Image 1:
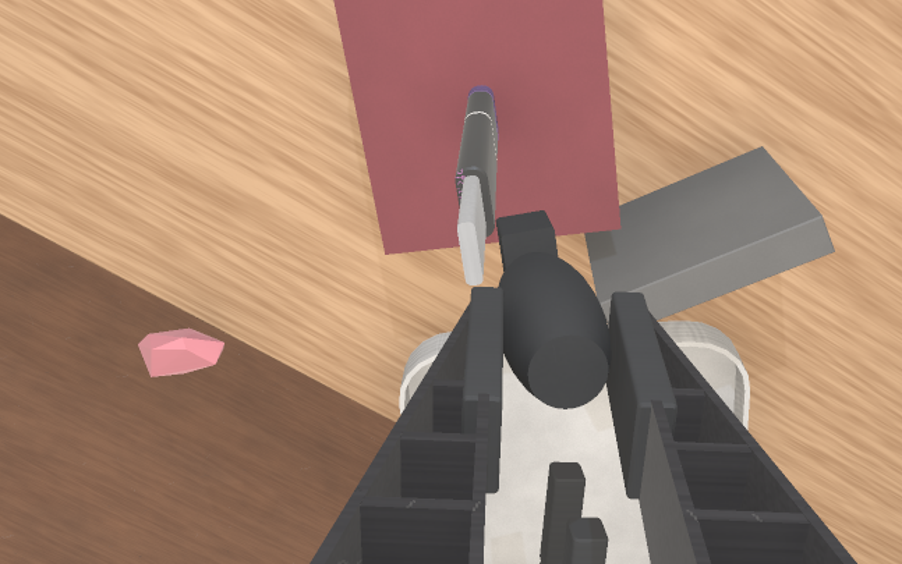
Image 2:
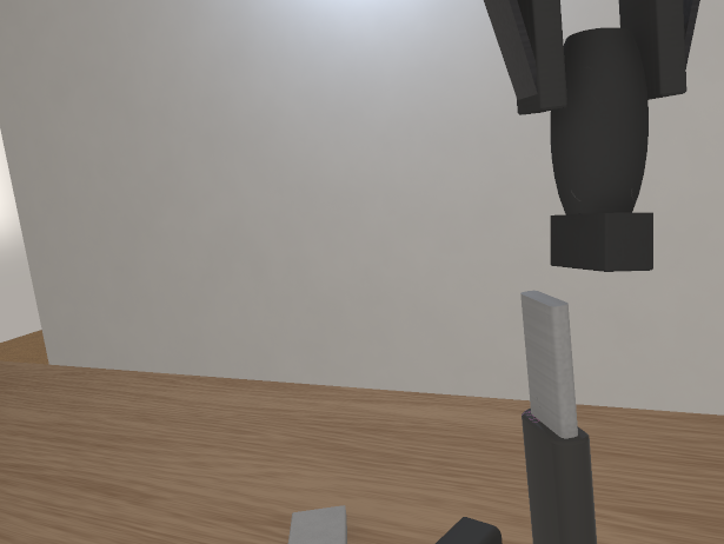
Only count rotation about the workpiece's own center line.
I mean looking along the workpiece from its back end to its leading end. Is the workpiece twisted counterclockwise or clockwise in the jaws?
Counterclockwise
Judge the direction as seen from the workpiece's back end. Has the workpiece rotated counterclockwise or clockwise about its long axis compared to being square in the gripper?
Counterclockwise
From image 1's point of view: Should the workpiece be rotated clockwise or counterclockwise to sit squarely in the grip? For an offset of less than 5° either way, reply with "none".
Clockwise
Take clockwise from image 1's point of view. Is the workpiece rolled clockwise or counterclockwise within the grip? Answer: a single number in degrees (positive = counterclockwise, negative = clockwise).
10.3
